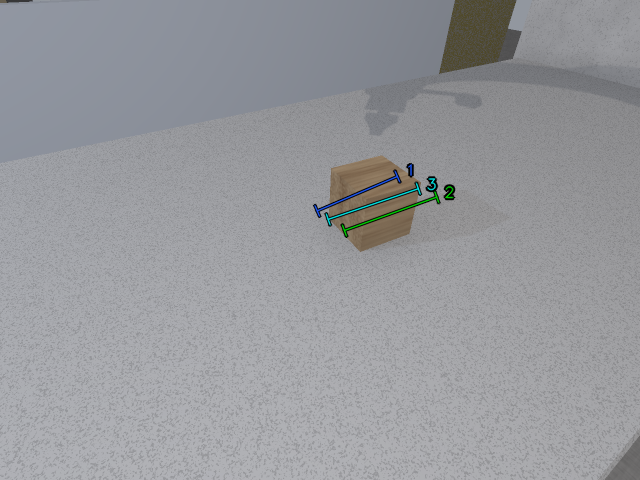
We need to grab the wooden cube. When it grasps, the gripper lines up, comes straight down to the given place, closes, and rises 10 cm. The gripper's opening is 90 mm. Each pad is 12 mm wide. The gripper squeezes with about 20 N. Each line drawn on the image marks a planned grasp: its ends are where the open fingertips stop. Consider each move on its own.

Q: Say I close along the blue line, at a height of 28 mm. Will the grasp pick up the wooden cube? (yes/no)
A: yes

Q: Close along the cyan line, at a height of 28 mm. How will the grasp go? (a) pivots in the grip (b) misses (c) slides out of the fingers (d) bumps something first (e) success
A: e

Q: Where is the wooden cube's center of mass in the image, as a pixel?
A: (371, 202)
